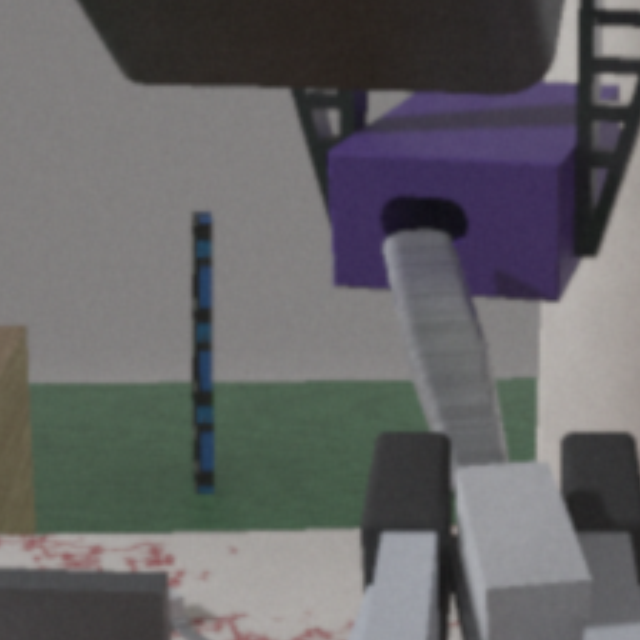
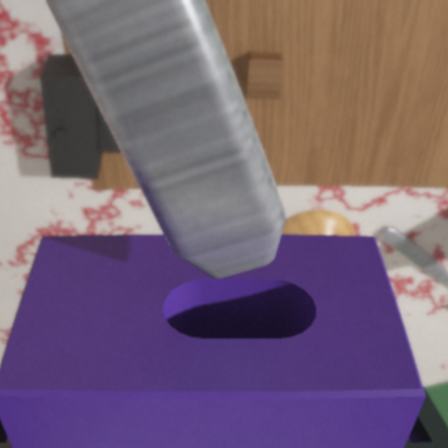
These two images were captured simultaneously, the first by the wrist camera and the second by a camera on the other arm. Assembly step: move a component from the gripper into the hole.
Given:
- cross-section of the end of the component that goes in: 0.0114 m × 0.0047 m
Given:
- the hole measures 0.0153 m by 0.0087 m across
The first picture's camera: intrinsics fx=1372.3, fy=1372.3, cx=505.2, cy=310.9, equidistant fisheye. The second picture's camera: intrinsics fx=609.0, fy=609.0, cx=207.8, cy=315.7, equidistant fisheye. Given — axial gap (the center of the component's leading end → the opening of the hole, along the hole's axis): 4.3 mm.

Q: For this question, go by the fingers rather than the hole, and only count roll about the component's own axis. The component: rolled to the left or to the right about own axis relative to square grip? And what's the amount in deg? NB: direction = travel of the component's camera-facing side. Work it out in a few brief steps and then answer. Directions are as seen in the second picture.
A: Across its leading end, its midline runs from [209, 273] to [275, 253]
Square in the fingers, that would run from [209, 273] to [275, 253]
So it's rolled about 0°
Answer: 0°
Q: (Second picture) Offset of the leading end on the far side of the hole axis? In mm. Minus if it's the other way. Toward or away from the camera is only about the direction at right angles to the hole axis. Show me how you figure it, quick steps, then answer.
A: The second picture: leading end at [241, 263], hole at [240, 307]
The first picture: leading end at [416, 238], hole at [423, 221]
Let g be the gap along the axis, d the offset away from the second picture's camera, and s the offset to the right in the second picture
s ≈ 0.0 mm
In the second picture it looks 4.3 mm out along the axis: 0.73 g + 0.68 d = 4.3
In the first picture it looks 1.1 mm across the axis (right is positive): 0.63 d - 0.78 s = 1.1
Solving: g = 4.3 mm, d = 1.7 mm
Answer: 1.7
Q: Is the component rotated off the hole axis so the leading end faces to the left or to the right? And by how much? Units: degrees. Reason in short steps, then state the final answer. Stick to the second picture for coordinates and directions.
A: Leading end at [241, 263]
20 mm back along its center line: [160, 77]
If it were straight, that would be at [249, 66]
The difference has a component of 89.9 px to the left
At about 12.58 px/mm, that's 89.9 / 12.58 = 7.1 mm
Its back end leans asin(7.1 / 20) = 21° that way, so its leading end points to the right
Answer: right, 21°
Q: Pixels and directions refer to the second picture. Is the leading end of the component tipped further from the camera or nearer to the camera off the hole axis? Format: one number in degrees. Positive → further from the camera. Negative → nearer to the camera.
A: -2
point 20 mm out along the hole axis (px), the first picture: [389, 257]
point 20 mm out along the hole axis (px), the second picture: [248, 123]
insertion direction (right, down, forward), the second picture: [0.00, 0.72, 0.70]
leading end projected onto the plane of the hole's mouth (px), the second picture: [240, 296]
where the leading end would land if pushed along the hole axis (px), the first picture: [423, 231]
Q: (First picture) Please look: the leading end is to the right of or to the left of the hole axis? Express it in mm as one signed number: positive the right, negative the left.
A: -0.1
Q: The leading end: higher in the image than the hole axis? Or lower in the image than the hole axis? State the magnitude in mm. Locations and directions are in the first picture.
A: lower, 1.7 mm
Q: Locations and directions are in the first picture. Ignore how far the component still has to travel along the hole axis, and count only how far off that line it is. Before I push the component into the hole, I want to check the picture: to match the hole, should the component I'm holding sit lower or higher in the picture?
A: higher
